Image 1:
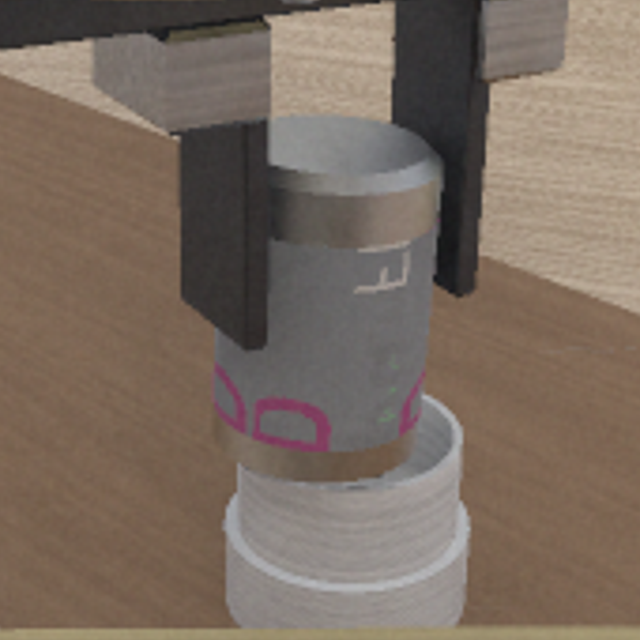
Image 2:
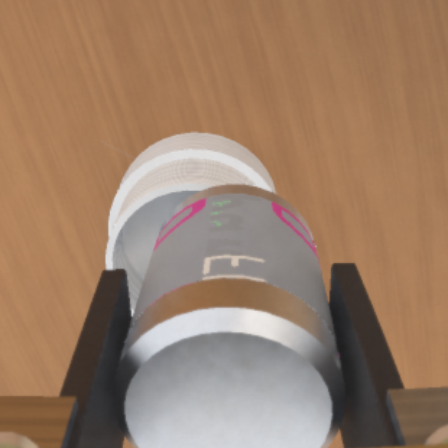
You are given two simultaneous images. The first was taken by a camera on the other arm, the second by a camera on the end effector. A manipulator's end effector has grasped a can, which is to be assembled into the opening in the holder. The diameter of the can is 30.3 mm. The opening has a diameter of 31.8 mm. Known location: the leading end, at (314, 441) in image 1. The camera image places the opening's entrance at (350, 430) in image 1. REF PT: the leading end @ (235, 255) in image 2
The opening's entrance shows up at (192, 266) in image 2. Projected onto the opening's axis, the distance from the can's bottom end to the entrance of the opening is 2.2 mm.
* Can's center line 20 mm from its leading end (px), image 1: (322, 318)
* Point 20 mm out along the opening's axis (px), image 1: (354, 313)
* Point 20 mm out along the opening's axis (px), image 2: (187, 321)
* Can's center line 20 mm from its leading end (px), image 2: (233, 310)
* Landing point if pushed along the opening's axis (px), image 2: (235, 250)
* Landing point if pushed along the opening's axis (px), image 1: (314, 454)
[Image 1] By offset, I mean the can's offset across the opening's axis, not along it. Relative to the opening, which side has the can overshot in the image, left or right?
Left
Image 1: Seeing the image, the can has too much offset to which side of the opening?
The left
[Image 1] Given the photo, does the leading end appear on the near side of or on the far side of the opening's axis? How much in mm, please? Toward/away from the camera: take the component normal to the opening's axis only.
7 mm to the near side
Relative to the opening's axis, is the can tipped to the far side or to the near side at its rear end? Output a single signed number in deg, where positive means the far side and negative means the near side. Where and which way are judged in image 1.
1
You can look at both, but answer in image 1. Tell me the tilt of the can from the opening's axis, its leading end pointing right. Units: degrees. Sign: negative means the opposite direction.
-2
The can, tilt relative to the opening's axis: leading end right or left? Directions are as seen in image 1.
Left
